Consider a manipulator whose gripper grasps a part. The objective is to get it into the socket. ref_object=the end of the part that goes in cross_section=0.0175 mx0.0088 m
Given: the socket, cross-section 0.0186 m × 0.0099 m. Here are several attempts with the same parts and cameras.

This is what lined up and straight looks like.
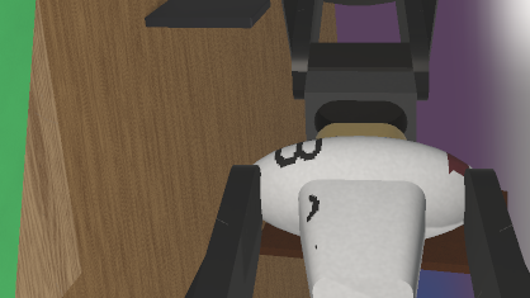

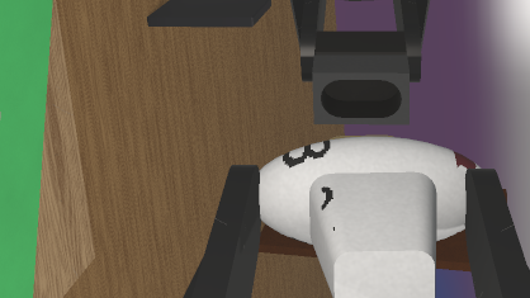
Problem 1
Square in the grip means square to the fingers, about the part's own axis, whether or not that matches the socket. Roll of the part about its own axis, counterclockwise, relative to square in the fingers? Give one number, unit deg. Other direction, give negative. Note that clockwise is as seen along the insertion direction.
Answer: 0

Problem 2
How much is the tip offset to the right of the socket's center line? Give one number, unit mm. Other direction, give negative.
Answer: 0.3

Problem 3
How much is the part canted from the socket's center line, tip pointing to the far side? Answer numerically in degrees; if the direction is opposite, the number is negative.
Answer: 9
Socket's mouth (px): [361, 99]
